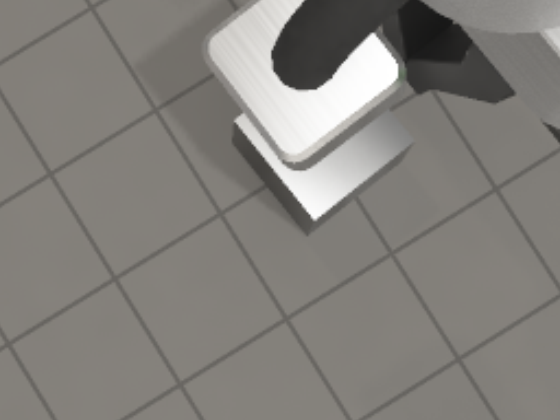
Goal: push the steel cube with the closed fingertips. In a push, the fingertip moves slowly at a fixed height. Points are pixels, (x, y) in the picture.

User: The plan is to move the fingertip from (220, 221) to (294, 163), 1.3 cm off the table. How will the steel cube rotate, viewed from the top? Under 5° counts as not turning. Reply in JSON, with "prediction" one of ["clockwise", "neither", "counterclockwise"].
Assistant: {"prediction": "neither"}
